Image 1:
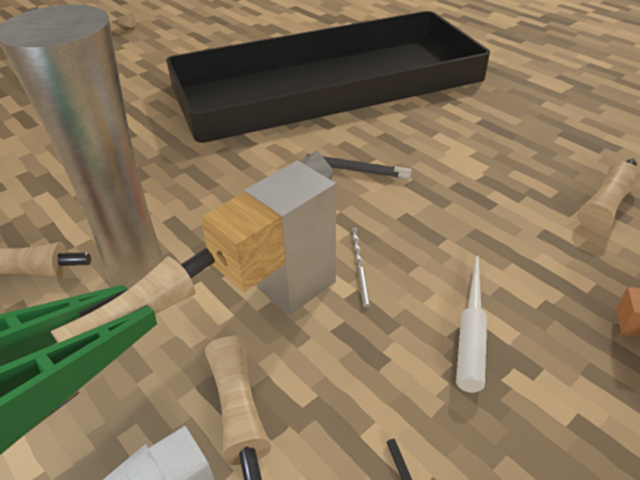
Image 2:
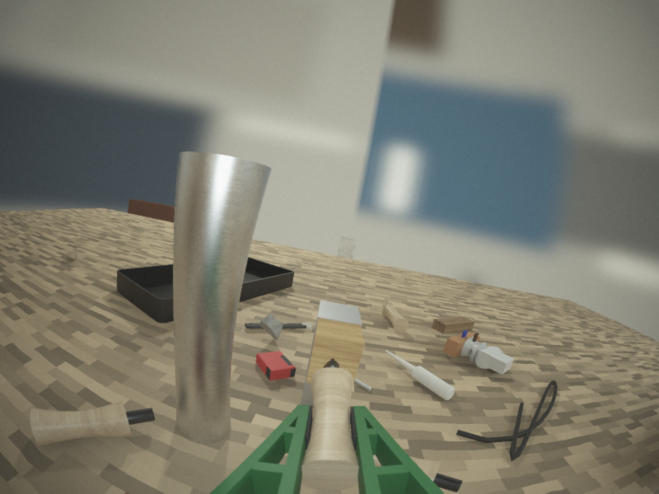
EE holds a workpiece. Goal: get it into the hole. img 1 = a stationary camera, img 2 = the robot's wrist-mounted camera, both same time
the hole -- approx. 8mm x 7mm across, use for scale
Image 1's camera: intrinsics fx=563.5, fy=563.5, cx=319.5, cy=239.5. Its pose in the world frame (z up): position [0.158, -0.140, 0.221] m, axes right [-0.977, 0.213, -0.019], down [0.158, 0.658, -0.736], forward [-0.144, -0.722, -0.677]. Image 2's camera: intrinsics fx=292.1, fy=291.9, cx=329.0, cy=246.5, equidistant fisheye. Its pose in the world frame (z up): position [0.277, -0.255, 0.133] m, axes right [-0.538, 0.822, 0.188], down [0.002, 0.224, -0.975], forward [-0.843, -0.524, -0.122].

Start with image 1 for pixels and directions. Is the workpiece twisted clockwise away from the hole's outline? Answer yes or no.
No
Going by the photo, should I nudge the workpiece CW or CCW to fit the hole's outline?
Nudge it 10° CW.
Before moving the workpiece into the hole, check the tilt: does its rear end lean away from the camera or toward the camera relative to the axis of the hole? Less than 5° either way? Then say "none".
none
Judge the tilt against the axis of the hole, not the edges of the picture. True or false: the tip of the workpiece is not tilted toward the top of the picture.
False
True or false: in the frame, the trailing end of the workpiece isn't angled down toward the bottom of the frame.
False
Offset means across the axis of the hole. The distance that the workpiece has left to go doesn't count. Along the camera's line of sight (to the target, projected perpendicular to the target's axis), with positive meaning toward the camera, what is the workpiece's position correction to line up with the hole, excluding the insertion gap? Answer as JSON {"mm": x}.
{"mm": -3.8}
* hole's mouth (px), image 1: [221, 259]
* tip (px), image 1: [210, 256]
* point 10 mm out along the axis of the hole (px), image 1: [201, 271]
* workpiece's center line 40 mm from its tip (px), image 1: [123, 314]
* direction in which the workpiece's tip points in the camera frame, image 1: [0.71, -0.52, 0.48]
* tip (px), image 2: [332, 365]
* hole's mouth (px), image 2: [330, 369]
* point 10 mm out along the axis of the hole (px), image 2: [330, 380]
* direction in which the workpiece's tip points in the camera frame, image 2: [0.02, -0.17, 0.99]
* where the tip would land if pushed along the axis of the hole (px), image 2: [332, 360]
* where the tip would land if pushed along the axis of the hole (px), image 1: [219, 250]
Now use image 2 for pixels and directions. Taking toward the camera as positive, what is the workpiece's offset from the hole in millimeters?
5.0 mm
